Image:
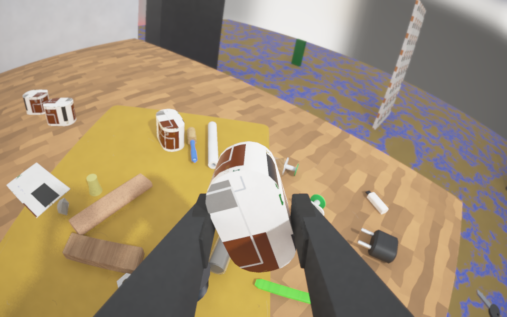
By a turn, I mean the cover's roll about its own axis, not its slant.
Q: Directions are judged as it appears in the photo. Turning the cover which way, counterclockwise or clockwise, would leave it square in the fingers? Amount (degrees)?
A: clockwise, 17 degrees

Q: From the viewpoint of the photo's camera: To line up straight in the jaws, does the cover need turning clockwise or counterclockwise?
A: clockwise

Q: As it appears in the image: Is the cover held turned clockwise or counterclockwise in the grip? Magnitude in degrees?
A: counterclockwise, 17 degrees
